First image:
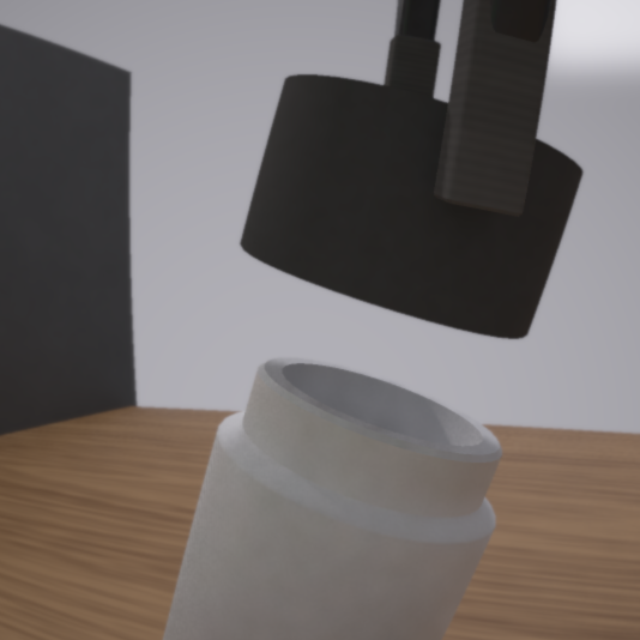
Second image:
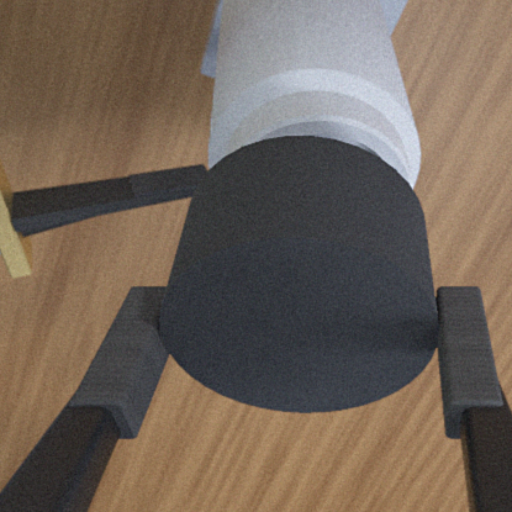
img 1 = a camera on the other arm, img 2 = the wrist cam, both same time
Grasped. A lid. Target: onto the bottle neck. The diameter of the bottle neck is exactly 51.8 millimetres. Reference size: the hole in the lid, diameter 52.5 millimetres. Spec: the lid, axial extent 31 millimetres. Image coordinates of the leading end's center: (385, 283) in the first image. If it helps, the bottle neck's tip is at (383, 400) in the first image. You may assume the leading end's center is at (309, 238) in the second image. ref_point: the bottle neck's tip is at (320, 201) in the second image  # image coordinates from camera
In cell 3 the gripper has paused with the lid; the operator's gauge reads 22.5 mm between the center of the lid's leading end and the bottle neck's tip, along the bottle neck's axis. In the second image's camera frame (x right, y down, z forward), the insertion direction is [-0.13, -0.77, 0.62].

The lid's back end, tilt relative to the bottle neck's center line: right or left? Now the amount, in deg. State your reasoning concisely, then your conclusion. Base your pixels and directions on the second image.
Leading end at (309, 238)
30 mm back along its center line: (303, 335)
If it were straight, that would be at (316, 337)
The difference has a component of 13.2 px left
At about 4.89 px/mm, that's 13.2 / 4.89 = 2.7 mm
Its back end leans asin(2.7 / 30) = 5° that way, so its leading end points right
Answer: 5° left
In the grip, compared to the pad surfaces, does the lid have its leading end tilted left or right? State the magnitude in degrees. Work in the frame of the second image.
2° left
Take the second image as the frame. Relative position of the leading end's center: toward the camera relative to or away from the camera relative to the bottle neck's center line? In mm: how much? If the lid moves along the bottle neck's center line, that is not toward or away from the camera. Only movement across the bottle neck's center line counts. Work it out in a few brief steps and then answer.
The second image: leading end at (309, 238), bottle neck at (320, 201)
The first image: leading end at (385, 283), bottle neck at (383, 400)
Let g be the gap along the axis, d the offset away from the second image's camera, and s the offset to the right in the second image
s ≈ -3.4 mm
In the second image it looks 8.3 mm out along the axis: 0.64 g + 0.77 d + 0.01 s = 8.3
In the first image it looks 20.9 mm out along the axis: 0.98 g + 0.05 d + 0.2 s = 20.9
Solving: g = 22.4 mm, d = -7.8 mm
Answer: 7.8 mm toward
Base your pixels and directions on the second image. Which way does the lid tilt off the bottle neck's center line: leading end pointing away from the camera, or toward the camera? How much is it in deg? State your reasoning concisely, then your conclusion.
If it were straight, the lid would be seen about 43° from end-on
It's seen about 42° from end-on
Its back end leans 43 - 42 = 1° toward the camera, so its leading end points away from the camera
Answer: 1° away
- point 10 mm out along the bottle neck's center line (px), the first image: (400, 354)
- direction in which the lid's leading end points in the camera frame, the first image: [-0.26, 0.88, 0.38]
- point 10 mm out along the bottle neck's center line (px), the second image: (322, 226)
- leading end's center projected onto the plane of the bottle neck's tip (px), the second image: (305, 179)
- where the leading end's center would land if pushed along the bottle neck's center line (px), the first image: (348, 394)
